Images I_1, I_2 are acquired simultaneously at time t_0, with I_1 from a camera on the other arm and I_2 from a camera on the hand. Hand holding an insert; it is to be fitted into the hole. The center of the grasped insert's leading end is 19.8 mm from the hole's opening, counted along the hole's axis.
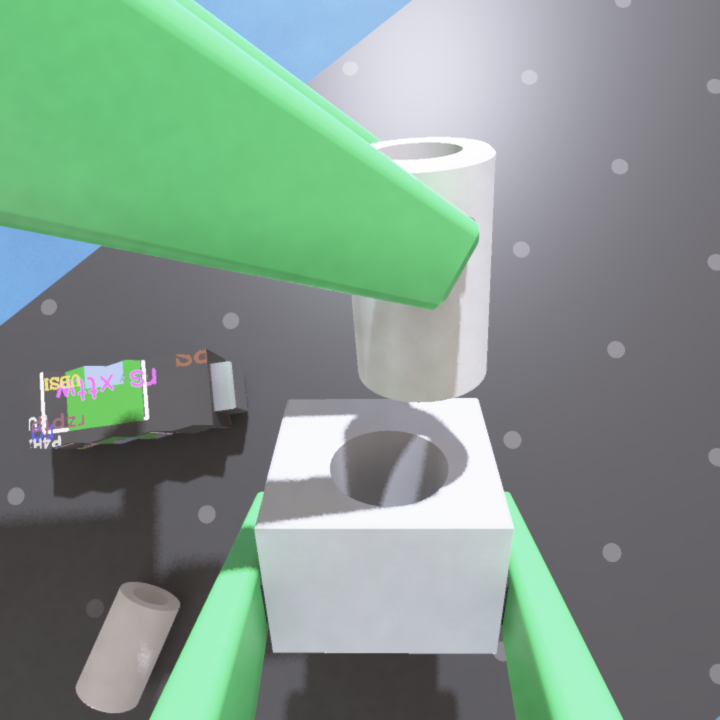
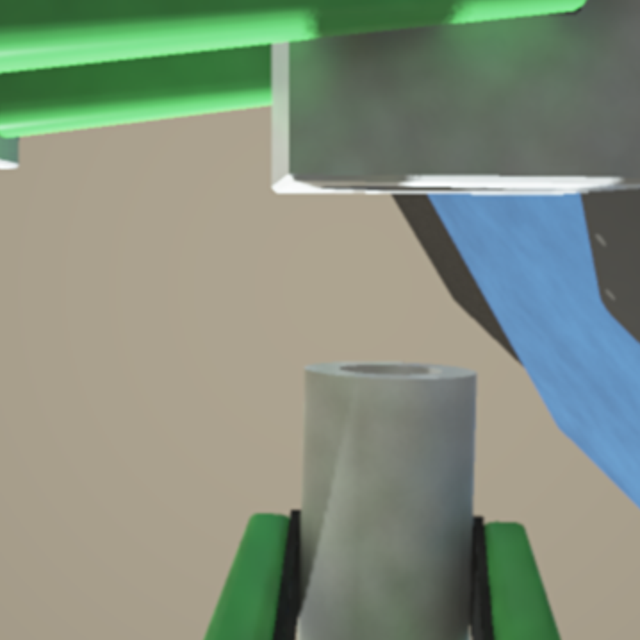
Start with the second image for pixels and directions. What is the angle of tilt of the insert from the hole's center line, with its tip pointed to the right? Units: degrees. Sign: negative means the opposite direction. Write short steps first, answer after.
Tip at (390, 369)
20 mm back along its center line: (385, 549)
If it were straight, that would be at (388, 546)
The difference has a component of 3.0 px to the left
At about 8.95 px/mm, that's 3.0 / 8.95 = 0.3 mm
Its back end leans asin(0.3 / 20) = 1° that way, so its tip points to the right
Answer: 1

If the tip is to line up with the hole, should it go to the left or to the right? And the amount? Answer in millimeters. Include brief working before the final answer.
Tip at (390, 369), hole at (412, 188)
Gap along the axis ≈ 19.8 mm
Pushed straight in, it lands at (391, 190)
Its miss has a component of 20.1 px to the left
Scale that way ≈ 9.33 px/mm
Offset = 20.1 / 9.33 = 2.2 mm
Answer: right, 2.2 mm

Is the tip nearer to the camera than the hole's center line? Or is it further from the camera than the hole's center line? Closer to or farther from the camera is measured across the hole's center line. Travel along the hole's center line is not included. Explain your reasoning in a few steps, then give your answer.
The second image: tip at (390, 369), hole at (412, 188)
The first image: tip at (421, 366), hole at (388, 465)
Let g be the gap along the axis, d the offset away from the second image's camera, and s the offset to the right in the second image
s ≈ -2.2 mm
In the second image it looks 19.9 mm out along the axis: 1.0 g + 0.03 d = 19.9
In the first image it looks 4.9 mm across the axis (right is positive): 0.98 d - 0.17 s = 4.9
Solving: g = 19.8 mm, d = 4.6 mm
Answer: further

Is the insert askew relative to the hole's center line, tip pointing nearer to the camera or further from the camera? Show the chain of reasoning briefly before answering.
If it were straight, the insert would be seen about 98° from end-on
It's seen about 95° from end-on
Its back end leans 98 - 95 = 3° nearer to the camera, so its tip points further from the camera
Answer: further

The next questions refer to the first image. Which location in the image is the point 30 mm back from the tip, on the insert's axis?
(416, 159)

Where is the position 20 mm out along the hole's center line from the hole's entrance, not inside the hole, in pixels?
(388, 361)

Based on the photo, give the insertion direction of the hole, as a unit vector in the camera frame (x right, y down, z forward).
[0.02, 0.88, 0.48]

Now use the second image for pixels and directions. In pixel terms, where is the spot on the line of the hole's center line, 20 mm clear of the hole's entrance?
(410, 378)

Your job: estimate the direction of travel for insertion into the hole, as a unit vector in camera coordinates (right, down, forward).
[0.01, -1.00, -0.07]

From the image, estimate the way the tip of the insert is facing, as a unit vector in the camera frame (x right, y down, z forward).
[0.03, -1.00, -0.02]

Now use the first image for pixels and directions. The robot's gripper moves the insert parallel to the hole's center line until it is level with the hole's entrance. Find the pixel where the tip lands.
(418, 470)
